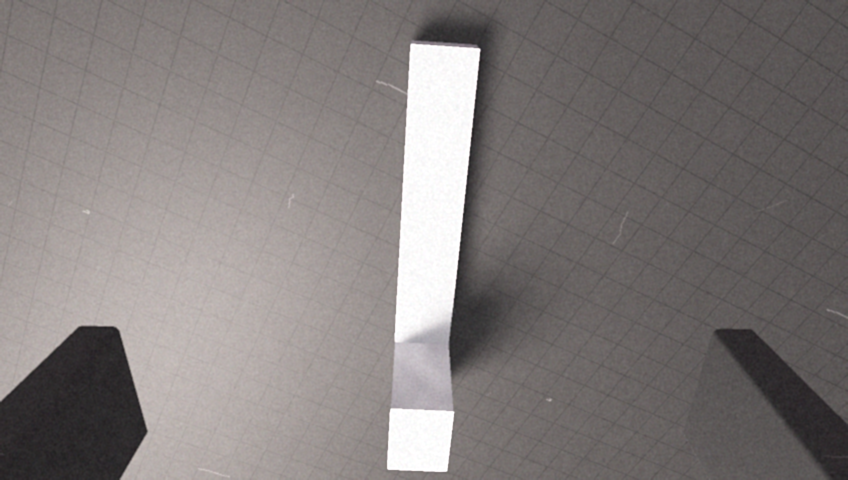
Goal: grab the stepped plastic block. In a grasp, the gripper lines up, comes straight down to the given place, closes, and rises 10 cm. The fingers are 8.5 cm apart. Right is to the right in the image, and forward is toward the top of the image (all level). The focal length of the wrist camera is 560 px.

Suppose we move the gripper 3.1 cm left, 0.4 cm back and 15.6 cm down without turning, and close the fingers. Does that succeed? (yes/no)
no

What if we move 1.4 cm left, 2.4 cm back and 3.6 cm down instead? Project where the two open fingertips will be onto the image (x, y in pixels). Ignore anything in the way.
(171, 360) and (544, 362)

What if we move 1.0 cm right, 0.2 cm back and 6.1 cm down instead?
(289, 224) and (628, 226)

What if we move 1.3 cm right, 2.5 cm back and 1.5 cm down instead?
(266, 431) and (703, 432)

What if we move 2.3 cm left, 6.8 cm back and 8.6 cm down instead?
(226, 369) and (474, 370)

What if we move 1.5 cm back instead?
(155, 454) and (677, 455)

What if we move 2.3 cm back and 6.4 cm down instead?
(261, 291) and (574, 292)
